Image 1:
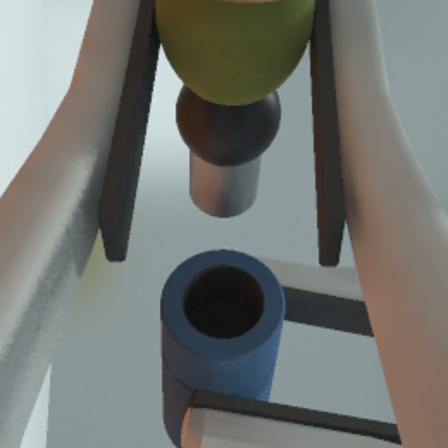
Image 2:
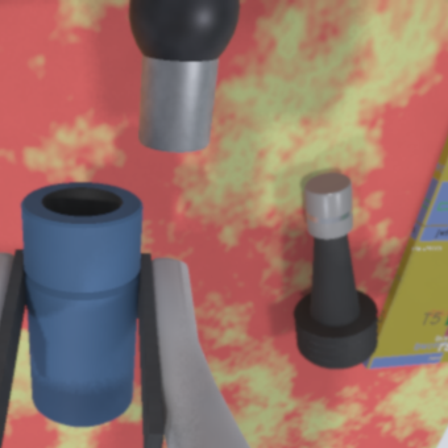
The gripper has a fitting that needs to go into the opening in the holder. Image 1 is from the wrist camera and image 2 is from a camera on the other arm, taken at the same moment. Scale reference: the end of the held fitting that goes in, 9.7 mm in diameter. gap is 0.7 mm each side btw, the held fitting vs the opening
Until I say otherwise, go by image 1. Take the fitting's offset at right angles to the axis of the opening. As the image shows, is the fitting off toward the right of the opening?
No
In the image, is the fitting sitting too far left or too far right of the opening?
Left
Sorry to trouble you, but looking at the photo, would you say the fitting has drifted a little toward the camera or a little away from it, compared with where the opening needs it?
away
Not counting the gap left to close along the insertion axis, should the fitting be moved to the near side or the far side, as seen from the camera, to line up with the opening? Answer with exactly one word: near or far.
near
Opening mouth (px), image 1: (223, 300)
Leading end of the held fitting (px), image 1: (223, 191)
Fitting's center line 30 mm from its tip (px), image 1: (234, 27)
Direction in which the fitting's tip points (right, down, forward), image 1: [-0.07, 0.72, 0.69]
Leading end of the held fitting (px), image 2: (173, 142)
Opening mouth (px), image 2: (82, 201)
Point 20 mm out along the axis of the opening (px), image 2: (81, 46)
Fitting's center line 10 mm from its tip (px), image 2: (179, 63)
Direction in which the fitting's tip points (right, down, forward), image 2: [-0.03, 0.85, 0.52]
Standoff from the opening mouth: 8.1 mm
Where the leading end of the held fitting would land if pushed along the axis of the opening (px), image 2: (169, 199)
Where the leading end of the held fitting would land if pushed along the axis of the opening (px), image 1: (220, 226)
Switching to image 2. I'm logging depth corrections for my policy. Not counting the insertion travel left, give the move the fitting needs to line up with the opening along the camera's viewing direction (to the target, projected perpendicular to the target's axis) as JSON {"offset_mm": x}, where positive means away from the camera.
{"offset_mm": -1.9}
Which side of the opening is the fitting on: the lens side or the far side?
the far side
